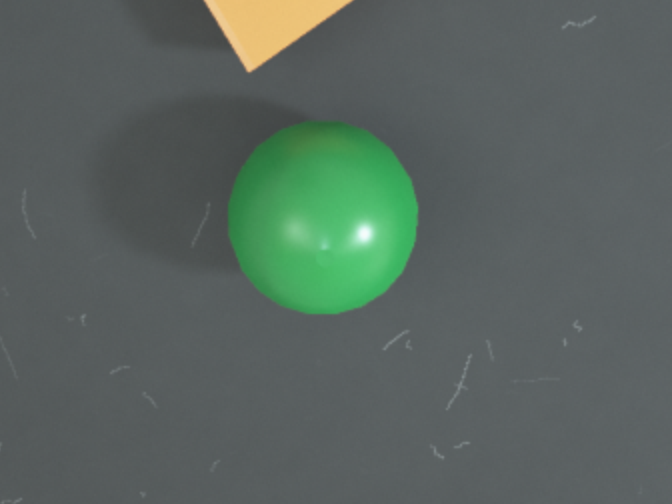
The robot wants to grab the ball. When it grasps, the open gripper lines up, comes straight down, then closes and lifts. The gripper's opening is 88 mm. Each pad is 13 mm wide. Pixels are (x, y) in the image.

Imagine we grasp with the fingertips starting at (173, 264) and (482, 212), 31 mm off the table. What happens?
It's held firmly, and lifts cleanly.
